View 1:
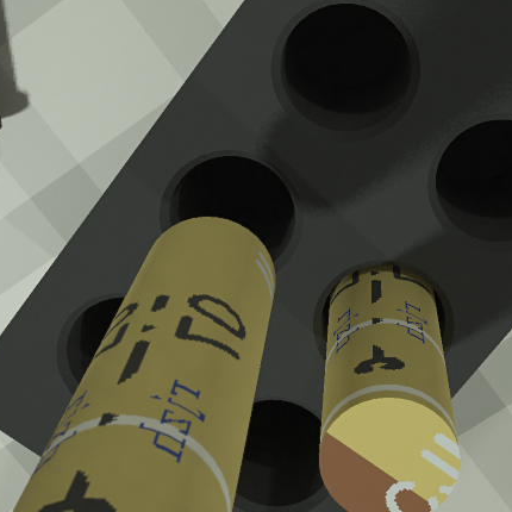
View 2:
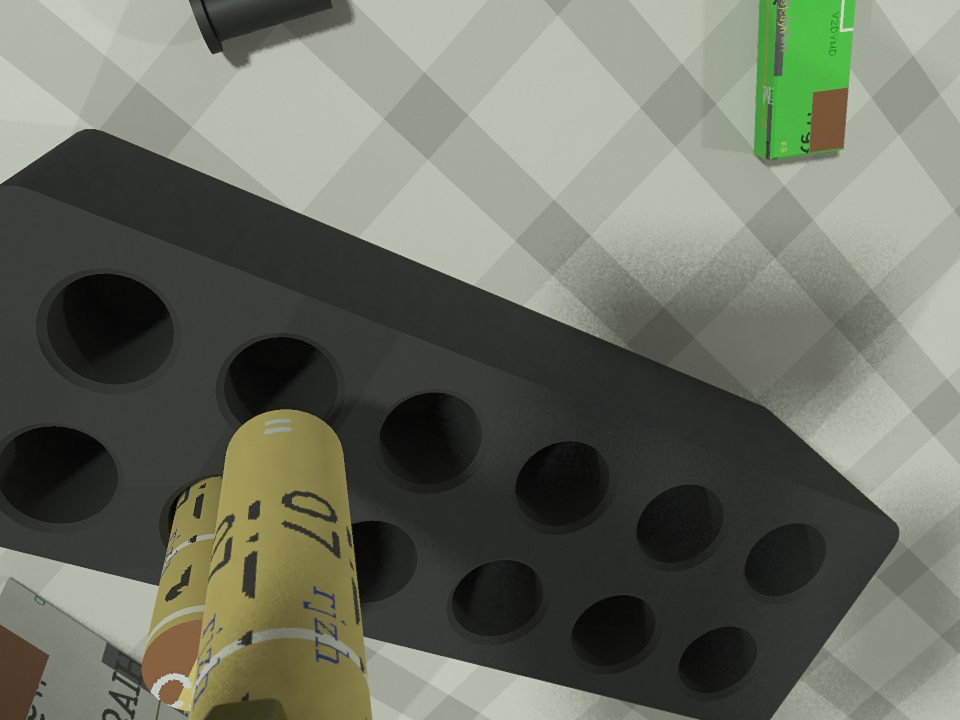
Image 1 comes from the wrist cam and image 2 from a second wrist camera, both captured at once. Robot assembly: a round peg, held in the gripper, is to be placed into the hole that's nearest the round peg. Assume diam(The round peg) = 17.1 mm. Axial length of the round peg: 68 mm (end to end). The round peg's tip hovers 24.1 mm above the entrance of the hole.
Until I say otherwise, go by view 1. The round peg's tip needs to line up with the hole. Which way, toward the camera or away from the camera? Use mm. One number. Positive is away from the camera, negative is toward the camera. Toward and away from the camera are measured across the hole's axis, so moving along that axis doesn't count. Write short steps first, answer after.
View 1: leading end at [209, 279], hole at [231, 219]
View 2: leading end at [285, 461], hole at [281, 391]
Let g be the gap along the axis, d the offset away from view 1's camera, and s the offset to the right in view 1
s ≈ 0.0 mm
In view 1 it looks 8.1 mm out along the axis: 0.37 g + 0.93 d = 8.1
In view 2 it looks 10.3 mm out along the axis: 0.43 g - 0.05 d + 0.9 s = 10.3
Solving: g = 23.9 mm, d = -0.8 mm
Final answer: 0.8
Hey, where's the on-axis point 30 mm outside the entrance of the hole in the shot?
[201, 304]
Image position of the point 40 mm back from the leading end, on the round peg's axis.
[146, 459]
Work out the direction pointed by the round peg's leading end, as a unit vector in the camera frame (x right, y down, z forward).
[0.03, -0.22, 0.97]
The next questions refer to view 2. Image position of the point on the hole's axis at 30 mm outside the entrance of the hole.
[279, 481]
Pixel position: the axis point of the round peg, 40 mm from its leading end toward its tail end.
[282, 648]
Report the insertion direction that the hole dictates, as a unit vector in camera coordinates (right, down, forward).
[-0.20, -0.39, 0.90]
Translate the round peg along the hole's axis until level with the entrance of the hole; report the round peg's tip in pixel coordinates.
[286, 391]
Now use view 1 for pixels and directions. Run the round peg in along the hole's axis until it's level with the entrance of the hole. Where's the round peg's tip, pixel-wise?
[232, 214]
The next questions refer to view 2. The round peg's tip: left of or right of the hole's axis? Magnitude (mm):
right, 0.8 mm
